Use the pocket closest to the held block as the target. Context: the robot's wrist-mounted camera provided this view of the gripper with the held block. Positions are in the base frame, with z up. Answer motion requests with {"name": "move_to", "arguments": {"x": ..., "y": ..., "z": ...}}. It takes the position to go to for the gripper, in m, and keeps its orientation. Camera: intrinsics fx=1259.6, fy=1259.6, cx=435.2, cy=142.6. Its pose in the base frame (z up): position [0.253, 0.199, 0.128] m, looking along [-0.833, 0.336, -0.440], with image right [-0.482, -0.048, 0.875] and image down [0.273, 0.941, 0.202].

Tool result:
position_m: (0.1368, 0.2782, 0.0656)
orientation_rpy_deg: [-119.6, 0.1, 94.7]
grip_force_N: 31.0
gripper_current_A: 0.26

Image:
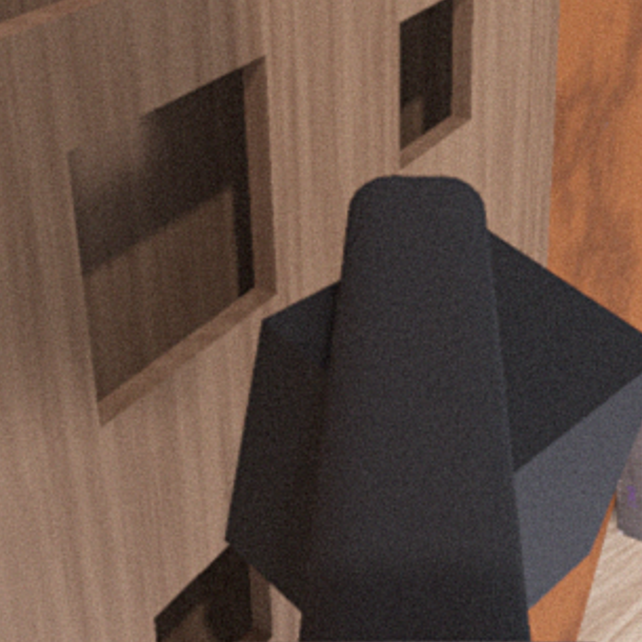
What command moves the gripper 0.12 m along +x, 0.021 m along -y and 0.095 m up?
{"name": "move_to", "arguments": {"x": 0.2568, "y": 0.2572, "z": 0.1606}}
